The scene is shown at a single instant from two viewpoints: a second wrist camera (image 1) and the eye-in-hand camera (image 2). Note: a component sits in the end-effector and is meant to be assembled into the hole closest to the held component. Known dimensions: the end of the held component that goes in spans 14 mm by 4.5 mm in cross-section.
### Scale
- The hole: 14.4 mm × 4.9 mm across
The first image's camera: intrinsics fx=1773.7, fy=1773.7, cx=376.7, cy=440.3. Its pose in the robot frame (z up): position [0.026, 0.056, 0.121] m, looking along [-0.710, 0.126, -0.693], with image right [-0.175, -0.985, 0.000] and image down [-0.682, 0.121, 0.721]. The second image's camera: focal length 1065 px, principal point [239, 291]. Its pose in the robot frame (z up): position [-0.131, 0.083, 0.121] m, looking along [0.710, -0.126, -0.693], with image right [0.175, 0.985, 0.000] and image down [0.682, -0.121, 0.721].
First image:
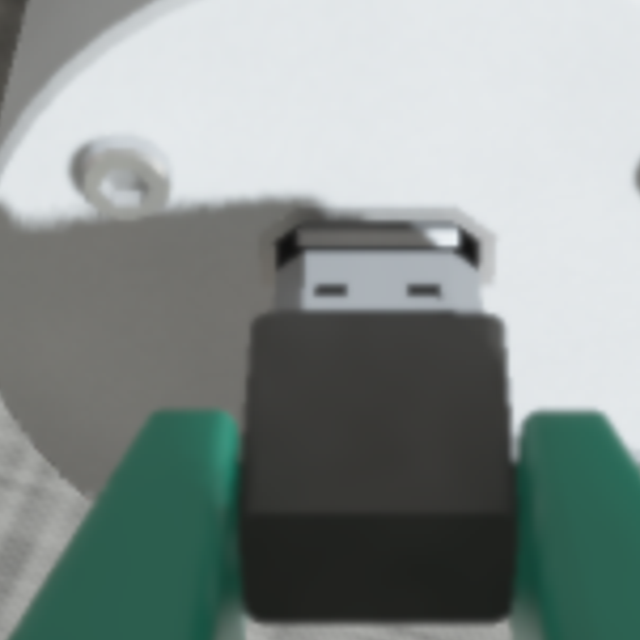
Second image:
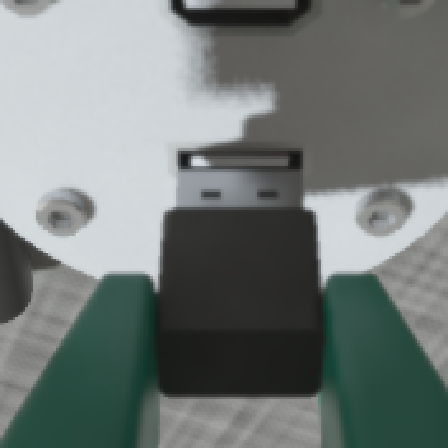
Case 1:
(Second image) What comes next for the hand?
It's lined up and straight, so push it straight in.
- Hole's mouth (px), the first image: [377, 246]
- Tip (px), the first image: [378, 274]
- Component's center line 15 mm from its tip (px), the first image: [378, 430]
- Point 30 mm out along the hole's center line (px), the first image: [377, 579]
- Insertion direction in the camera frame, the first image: [0.00, -0.72, 0.69]
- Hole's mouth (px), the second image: [239, 166]
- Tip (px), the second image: [239, 184]
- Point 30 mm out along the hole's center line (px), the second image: [240, 367]
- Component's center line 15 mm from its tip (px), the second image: [239, 279]
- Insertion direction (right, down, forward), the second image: [0.00, -0.72, 0.69]
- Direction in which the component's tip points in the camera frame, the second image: [0.00, -0.72, 0.69]
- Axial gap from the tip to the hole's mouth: 3.1 mm
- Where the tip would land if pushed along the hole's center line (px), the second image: [239, 167]
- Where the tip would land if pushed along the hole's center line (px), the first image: [378, 245]
